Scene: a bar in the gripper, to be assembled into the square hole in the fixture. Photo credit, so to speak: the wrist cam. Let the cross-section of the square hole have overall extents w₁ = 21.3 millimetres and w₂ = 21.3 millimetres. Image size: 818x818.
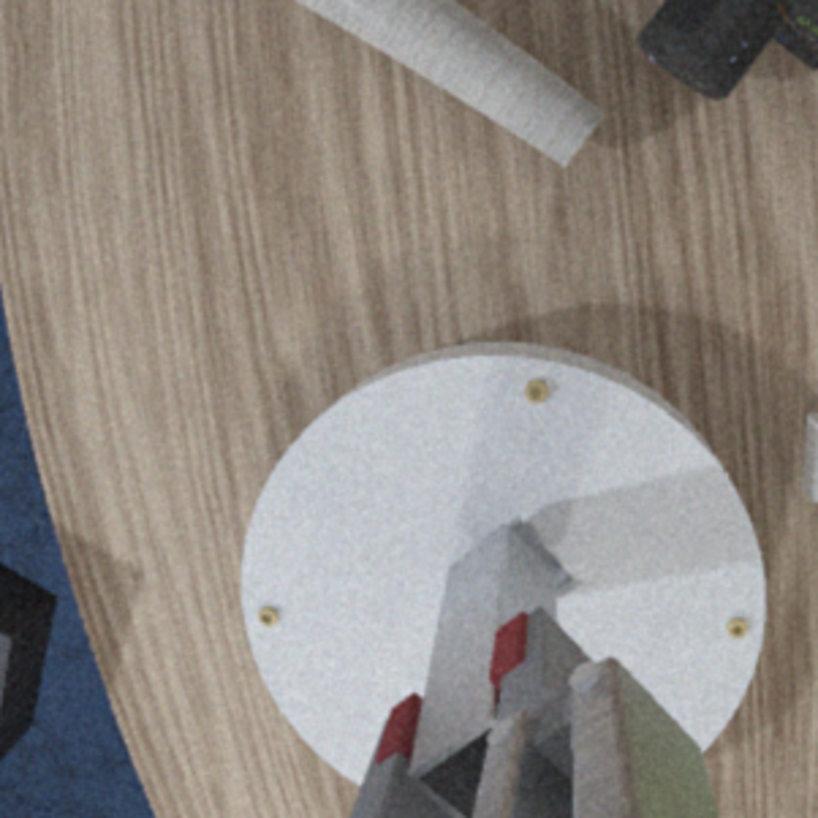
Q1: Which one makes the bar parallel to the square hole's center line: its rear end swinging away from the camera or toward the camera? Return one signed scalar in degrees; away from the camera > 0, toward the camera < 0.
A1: -1

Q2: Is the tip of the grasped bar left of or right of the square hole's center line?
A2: Left

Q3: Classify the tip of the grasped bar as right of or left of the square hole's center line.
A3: Left

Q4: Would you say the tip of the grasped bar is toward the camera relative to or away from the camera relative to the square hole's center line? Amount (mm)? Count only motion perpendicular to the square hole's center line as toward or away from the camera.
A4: 3.2 mm toward

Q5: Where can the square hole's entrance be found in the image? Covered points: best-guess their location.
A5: (516, 576)

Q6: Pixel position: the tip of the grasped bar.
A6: (501, 573)

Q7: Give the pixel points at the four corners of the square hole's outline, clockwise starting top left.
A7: (458, 570), (520, 522), (574, 581), (512, 627)

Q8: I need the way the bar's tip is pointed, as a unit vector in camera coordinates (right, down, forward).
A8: [-0.07, -0.34, 0.94]

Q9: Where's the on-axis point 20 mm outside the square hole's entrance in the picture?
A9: (512, 610)

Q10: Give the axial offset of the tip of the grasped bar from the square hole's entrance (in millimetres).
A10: 6.9

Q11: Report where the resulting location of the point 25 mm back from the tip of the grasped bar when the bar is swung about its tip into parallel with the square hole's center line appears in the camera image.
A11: (494, 618)

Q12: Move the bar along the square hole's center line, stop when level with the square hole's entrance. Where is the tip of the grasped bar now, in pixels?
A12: (503, 562)
